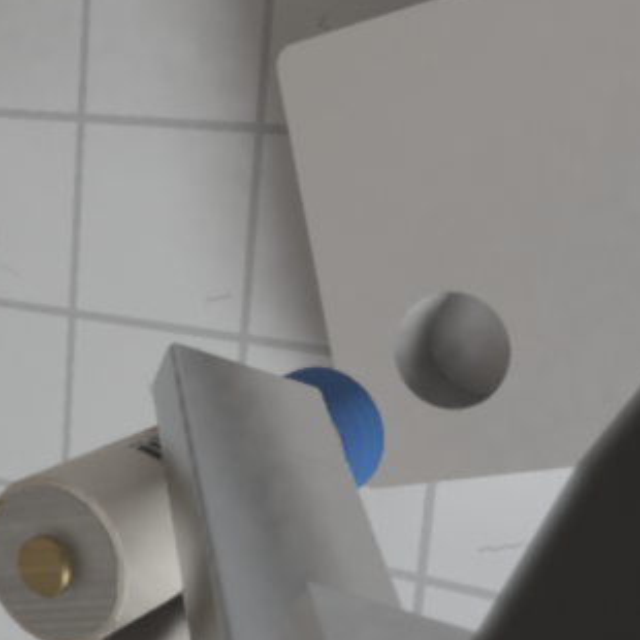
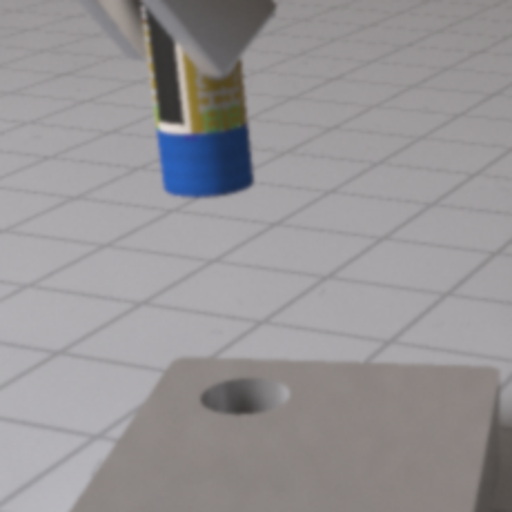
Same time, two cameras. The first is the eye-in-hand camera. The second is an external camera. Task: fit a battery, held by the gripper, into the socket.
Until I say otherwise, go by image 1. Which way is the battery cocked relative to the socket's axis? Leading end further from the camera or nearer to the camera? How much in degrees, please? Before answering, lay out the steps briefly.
If it were straight, the battery would be seen about 26° from end-on
It's seen about 28° from end-on
Its back end leans 28 - 26 = 2° further from the camera, so its leading end points nearer to the camera
Final answer: nearer, 2°
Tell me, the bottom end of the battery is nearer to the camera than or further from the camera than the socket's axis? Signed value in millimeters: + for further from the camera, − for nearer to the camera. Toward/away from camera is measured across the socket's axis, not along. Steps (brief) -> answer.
Image 1: leading end at (322, 431), socket at (451, 351)
Image 2: leading end at (209, 187), socket at (245, 395)
Let g be the gap along the axis, d the offset away from image 1's camera, and s the offset downward in image 1
s ≈ 3.2 mm
In image 1 it looks 15.3 mm out along the axis: 0.35 g + 0.94 d - 0.02 s = 15.3
In image 2 it looks 33.9 mm out along the axis: 0.91 g + 0.41 d + 0.02 s = 33.9
Solving: g = 35.8 mm, d = 3.0 mm
Final answer: +3.0
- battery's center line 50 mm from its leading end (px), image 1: (50, 563)
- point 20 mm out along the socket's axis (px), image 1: (391, 373)
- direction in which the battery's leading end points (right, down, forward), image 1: [0.59, -0.21, 0.78]
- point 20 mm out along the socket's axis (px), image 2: (236, 284)
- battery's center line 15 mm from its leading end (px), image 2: (199, 93)
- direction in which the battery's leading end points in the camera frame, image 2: [0.02, 0.92, 0.40]
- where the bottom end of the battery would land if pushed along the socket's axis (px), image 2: (226, 389)
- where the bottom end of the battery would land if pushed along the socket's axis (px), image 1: (439, 383)
